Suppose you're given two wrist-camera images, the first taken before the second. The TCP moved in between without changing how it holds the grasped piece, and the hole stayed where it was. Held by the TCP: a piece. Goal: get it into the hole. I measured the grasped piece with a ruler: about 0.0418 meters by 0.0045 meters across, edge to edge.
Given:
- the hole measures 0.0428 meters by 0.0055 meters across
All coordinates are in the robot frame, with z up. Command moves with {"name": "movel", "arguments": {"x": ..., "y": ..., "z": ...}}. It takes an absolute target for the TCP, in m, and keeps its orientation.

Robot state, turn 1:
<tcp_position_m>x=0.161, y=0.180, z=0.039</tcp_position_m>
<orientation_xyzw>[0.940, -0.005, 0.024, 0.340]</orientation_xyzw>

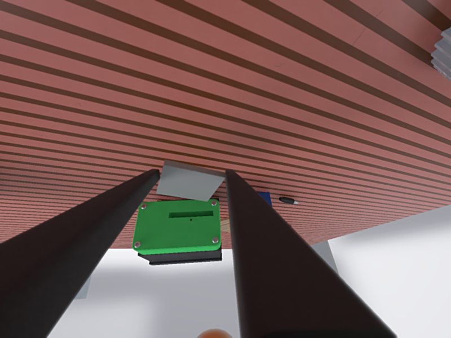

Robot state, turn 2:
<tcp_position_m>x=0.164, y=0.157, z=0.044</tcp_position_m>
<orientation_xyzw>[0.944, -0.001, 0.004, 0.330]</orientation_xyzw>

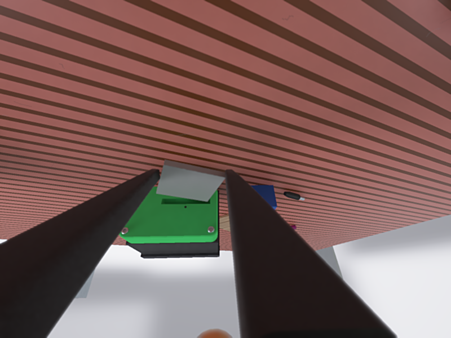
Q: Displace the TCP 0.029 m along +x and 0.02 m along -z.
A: {"name": "movel", "arguments": {"x": 0.193, "y": 0.157, "z": 0.024}}
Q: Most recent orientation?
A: [0.944, -0.001, 0.004, 0.330]
